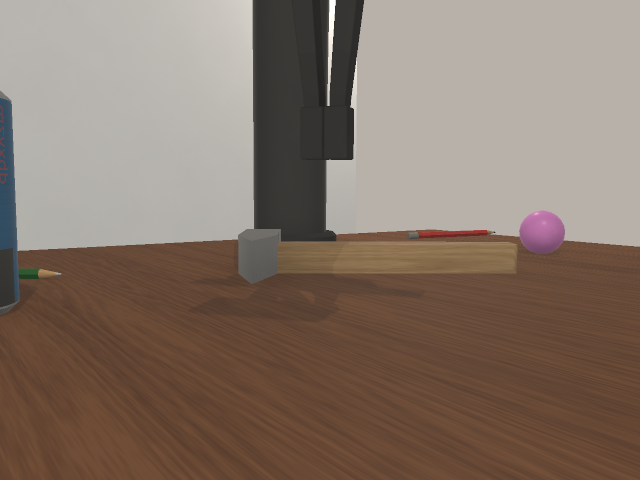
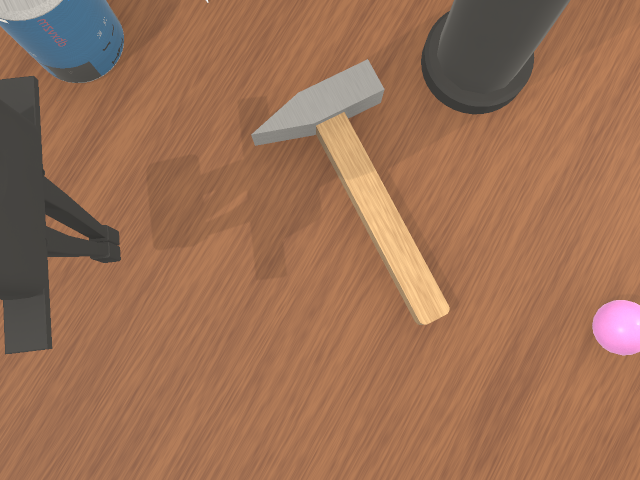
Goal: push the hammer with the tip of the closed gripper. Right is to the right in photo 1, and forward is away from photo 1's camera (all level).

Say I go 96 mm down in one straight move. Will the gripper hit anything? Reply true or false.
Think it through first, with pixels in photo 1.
Path of the gripper's tip: (327, 159) to (326, 371)
Height above the table: 76 mm to -20 mm
After 76 mm, a finger hits the table at (321, 331).
Answer: true
